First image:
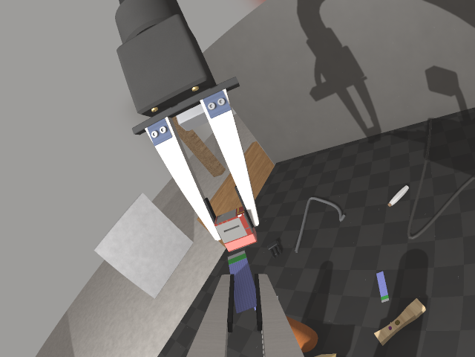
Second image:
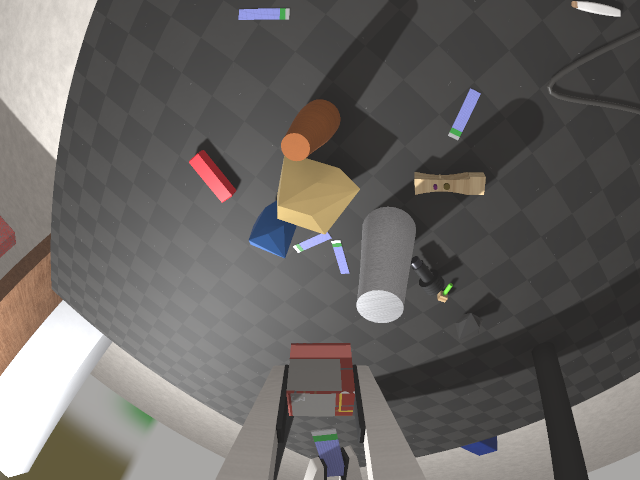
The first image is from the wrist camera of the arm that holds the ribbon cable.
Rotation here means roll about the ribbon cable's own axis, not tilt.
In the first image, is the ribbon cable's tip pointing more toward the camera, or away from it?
Away

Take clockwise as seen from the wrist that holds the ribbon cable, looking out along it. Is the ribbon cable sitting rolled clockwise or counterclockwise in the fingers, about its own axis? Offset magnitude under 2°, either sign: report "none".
Counterclockwise

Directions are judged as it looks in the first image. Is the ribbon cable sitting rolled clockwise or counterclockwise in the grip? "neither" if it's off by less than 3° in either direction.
Counterclockwise

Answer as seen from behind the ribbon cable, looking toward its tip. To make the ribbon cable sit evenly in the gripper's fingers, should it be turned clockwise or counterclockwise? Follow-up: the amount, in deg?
Clockwise, 21°
